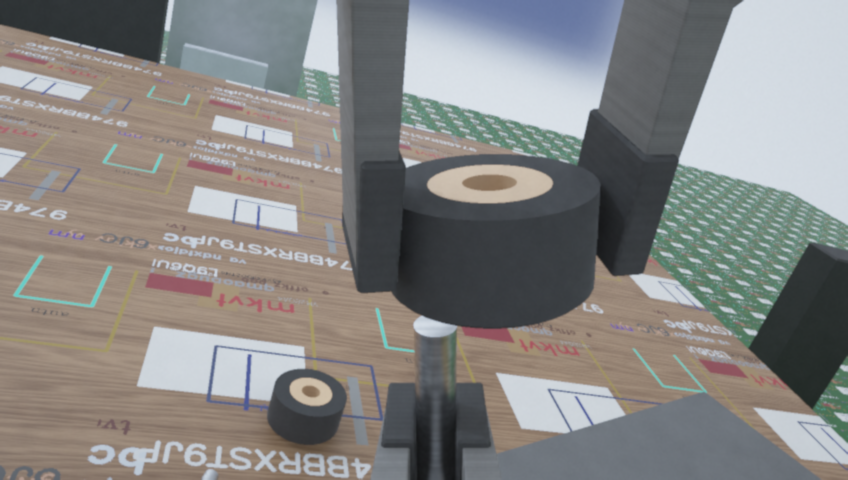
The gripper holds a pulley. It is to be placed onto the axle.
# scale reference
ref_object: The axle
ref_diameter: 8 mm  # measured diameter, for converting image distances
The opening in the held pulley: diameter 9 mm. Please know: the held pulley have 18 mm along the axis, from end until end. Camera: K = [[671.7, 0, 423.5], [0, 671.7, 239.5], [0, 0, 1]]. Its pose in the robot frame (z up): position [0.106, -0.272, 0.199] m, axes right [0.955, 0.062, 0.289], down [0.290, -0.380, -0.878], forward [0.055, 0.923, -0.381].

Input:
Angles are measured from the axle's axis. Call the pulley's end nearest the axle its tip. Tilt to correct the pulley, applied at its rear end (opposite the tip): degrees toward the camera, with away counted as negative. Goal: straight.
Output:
3°

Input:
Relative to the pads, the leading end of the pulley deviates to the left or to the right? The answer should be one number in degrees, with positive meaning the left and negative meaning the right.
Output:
-5

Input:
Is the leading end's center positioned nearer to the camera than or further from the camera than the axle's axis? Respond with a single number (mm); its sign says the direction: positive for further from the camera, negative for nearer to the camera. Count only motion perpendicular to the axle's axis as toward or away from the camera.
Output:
-2.3

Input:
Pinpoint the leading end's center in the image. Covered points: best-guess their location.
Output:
(489,280)

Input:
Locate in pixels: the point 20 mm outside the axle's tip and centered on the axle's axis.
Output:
(434,225)

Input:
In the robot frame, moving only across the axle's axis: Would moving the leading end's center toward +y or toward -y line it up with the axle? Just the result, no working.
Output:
+y

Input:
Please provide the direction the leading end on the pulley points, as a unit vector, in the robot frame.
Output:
[0.33, 0.00, -0.94]

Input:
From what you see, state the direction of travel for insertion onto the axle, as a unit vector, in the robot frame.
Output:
[0.30, 0.06, -0.95]

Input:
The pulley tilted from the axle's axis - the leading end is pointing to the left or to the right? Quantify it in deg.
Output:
Right, 2 degrees

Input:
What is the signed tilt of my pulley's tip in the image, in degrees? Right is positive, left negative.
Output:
2°

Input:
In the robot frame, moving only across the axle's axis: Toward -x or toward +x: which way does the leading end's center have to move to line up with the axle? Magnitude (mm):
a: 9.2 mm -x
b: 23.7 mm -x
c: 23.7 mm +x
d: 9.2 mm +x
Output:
a

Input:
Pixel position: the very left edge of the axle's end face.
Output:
(413,324)

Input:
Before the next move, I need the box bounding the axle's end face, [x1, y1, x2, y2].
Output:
[413, 313, 456, 337]

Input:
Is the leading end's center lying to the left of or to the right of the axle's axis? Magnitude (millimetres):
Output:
Right, 9.6 mm

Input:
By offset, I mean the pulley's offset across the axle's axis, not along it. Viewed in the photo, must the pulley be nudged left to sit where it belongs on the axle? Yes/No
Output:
Yes

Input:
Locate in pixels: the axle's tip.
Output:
(435,324)

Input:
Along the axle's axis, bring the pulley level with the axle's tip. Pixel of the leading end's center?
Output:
(488,333)
